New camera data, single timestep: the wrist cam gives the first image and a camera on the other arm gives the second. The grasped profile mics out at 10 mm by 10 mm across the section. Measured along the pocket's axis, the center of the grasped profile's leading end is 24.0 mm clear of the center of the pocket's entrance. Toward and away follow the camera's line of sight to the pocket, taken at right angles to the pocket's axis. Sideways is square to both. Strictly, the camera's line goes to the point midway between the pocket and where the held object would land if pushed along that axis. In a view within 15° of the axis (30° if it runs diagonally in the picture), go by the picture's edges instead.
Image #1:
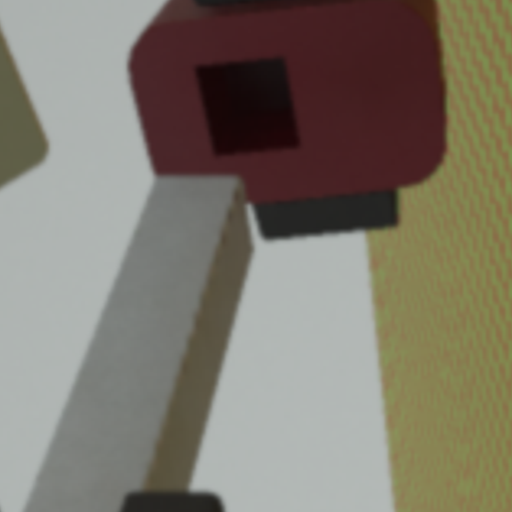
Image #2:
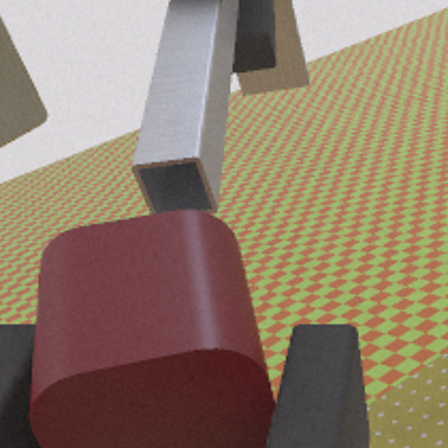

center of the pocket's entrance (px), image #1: (248, 107)
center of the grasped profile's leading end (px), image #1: (205, 215)
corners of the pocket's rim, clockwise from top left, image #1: (193, 65), (284, 56), (301, 147), (214, 156)
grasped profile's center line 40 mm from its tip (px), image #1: (131, 439)
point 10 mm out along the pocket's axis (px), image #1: (238, 131)
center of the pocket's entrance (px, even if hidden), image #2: (153, 310)
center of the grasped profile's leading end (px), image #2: (175, 189)
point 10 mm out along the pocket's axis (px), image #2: (149, 267)
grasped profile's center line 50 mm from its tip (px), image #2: (201, 33)
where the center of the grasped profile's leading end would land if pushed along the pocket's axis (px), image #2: (189, 283)
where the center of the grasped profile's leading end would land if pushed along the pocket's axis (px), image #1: (232, 151)
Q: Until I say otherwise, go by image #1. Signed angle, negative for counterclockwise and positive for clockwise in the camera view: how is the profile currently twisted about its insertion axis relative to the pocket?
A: 4.7°
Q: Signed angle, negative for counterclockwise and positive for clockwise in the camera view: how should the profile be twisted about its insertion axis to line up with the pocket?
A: -4.7°
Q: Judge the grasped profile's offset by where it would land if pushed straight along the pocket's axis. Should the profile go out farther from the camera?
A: No
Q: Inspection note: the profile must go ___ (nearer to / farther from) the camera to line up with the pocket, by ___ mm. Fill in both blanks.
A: Nearer to, 6.1 mm
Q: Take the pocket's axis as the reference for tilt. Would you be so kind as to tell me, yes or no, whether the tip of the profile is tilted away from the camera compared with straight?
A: No
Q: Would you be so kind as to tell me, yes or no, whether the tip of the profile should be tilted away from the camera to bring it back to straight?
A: Yes
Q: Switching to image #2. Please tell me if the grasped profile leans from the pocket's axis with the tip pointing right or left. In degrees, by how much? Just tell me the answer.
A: left, 9.4°
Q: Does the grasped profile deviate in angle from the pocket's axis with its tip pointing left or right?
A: left
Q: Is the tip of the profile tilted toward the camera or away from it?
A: away
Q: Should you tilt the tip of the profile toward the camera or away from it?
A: toward
